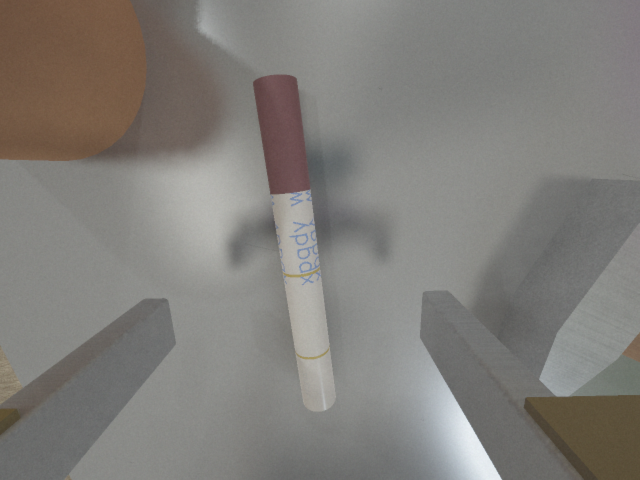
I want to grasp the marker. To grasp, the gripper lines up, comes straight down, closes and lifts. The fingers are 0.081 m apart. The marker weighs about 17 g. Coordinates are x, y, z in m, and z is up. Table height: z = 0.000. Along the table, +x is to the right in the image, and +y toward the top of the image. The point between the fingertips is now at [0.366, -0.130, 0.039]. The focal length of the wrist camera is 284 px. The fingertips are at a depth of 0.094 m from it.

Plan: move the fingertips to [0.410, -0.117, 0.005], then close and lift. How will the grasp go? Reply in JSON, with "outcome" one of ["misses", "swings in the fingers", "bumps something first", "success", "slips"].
{"outcome": "bumps something first"}

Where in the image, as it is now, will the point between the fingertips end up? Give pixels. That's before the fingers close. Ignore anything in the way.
[406, 251]
